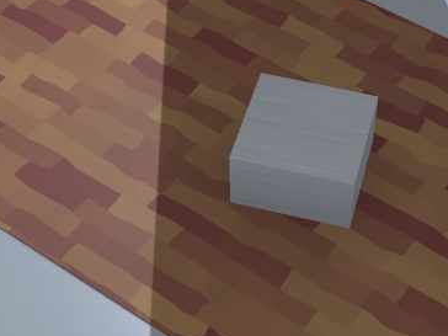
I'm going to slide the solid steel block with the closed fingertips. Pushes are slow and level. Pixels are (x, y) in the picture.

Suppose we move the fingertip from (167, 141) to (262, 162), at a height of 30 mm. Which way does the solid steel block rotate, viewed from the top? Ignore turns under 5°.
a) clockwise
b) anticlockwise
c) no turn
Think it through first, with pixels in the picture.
In the picture, it goes mostly right.
The center of mass is at (304, 149). Projected to the push's height, it's at (305, 137).
The push's line passes below the center of mass.
Pushing right, below the center of mass, turns it counterclockwise.
Answer: b
